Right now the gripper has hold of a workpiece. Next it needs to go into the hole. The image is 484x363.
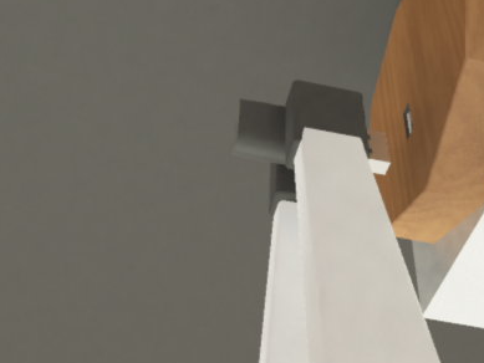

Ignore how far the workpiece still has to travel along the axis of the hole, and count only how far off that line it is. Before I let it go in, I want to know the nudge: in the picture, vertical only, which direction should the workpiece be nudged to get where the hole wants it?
Up

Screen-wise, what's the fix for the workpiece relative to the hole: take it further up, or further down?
Take it further up on the screen.

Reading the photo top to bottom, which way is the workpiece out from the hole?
Toward the bottom

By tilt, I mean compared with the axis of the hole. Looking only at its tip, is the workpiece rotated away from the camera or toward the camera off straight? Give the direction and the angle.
Away from the camera, 3°

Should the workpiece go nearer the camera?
No
